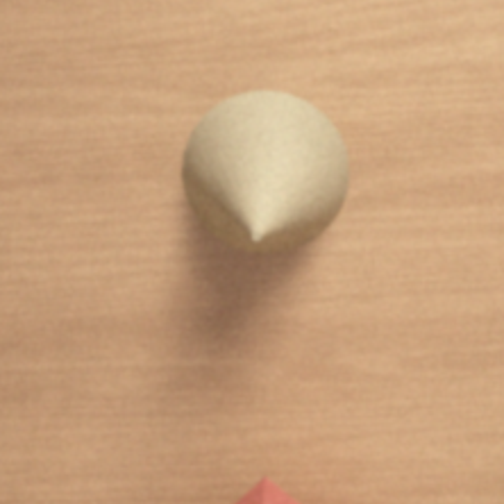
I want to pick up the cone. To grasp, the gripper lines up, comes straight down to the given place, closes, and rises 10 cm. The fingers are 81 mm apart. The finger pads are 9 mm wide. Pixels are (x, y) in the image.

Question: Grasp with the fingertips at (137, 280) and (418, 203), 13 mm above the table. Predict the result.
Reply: It slips out as the fingers close.
